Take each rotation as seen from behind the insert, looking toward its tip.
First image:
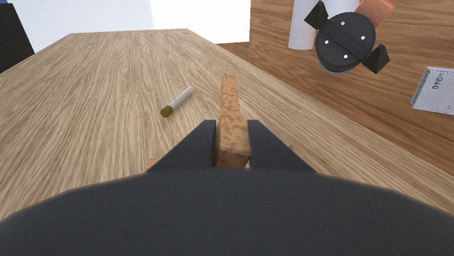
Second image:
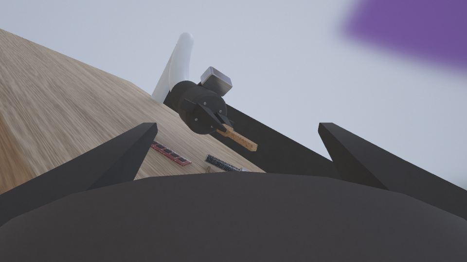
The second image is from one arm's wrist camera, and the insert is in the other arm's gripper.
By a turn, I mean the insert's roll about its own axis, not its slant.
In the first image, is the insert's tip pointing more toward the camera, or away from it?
away
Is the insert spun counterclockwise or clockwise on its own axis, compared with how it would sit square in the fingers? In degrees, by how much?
17.9 deg clockwise
